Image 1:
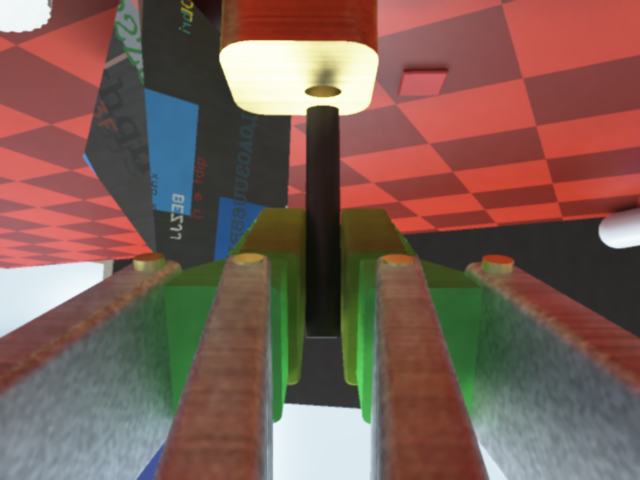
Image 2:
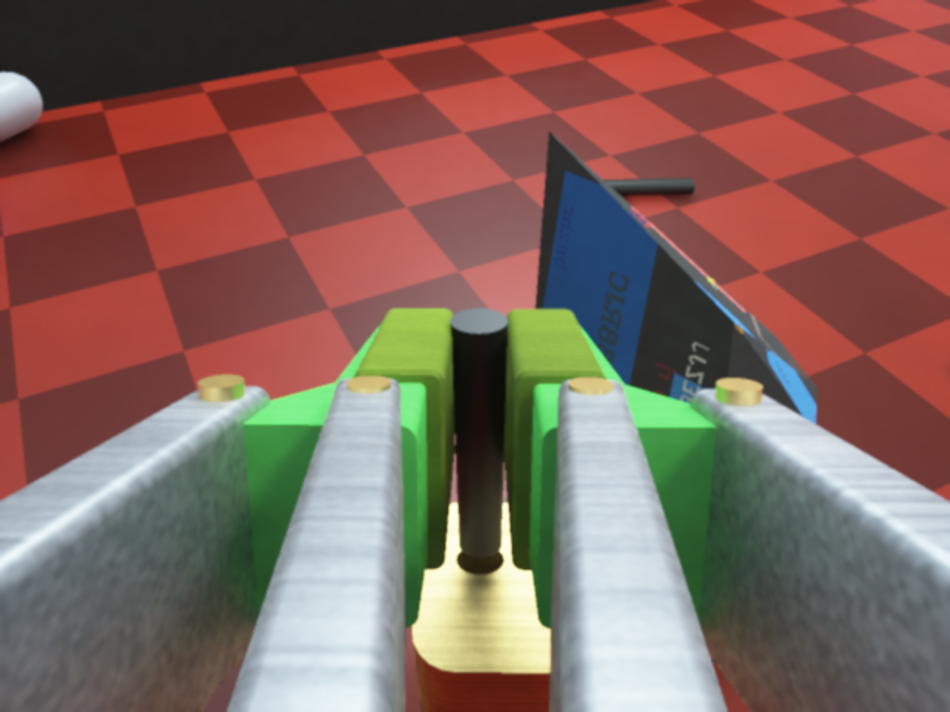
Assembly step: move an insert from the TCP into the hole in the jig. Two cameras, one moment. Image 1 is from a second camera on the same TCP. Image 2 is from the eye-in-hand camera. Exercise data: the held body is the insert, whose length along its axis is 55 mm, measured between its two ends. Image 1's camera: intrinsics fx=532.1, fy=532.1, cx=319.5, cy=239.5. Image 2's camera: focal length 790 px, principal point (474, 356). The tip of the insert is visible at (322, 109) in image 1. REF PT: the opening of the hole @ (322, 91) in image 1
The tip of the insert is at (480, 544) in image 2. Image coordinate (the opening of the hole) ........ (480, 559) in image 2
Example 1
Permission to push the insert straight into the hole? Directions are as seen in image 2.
Yes. It's lined up and straight, so guide it straight in.
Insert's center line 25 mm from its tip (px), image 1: (323, 209)
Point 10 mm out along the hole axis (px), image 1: (322, 130)
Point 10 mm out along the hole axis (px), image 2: (480, 528)
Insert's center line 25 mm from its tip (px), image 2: (479, 457)
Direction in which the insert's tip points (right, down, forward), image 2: [0.01, 0.74, 0.67]
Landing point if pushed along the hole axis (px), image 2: (480, 558)
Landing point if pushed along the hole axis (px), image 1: (322, 92)
